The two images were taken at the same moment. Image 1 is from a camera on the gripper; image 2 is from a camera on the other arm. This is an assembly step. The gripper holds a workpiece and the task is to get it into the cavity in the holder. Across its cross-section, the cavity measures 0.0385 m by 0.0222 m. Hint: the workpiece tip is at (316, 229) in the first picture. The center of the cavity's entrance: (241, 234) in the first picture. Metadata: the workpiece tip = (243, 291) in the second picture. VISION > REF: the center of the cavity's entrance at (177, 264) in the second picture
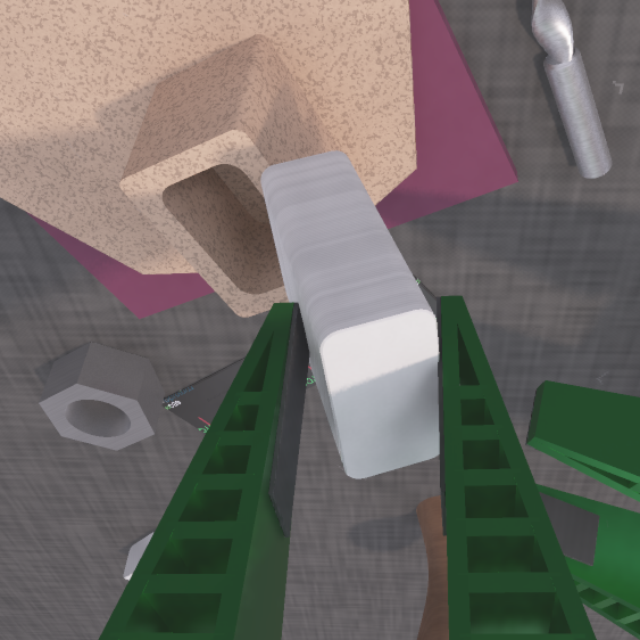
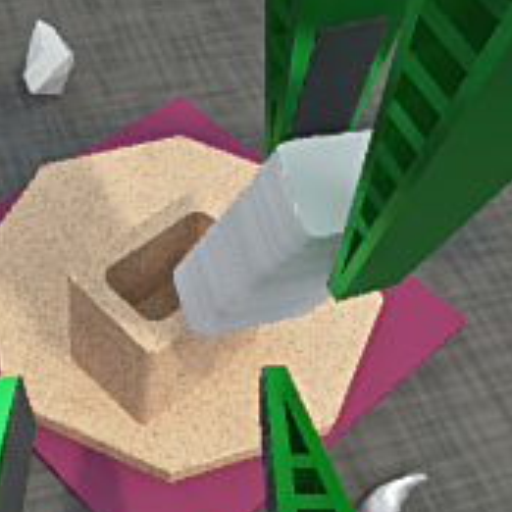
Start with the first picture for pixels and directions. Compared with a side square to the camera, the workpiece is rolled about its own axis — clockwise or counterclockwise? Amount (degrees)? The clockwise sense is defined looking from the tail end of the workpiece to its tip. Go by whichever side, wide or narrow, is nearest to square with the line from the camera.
10° clockwise
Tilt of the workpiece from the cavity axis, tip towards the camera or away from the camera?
Away
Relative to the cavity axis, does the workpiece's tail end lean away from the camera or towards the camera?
Towards
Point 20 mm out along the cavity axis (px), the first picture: (228, 295)
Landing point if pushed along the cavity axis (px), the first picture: (319, 201)
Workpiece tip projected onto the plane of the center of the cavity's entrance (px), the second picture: (237, 313)
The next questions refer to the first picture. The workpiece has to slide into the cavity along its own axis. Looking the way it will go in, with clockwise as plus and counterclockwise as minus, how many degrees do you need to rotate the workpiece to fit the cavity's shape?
-22°
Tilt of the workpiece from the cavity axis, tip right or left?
Left
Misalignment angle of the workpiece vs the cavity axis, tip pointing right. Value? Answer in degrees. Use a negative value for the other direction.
-15
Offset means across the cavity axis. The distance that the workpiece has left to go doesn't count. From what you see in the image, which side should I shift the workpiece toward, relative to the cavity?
The left
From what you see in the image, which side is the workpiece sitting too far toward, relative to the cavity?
The right
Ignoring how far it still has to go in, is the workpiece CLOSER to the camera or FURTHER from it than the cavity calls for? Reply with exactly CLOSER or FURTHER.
CLOSER
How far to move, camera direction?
14.4 mm away from the camera.
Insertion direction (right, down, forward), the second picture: [-0.06, 0.48, 0.87]
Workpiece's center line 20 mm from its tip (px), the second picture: (280, 258)
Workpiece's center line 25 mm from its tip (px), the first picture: (343, 294)
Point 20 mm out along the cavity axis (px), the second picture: (185, 211)
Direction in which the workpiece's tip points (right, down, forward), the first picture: [-0.26, -0.62, 0.74]
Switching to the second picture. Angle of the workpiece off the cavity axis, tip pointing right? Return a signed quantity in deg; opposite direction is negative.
-16
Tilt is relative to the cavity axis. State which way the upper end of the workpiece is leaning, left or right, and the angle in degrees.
Right, 16 degrees
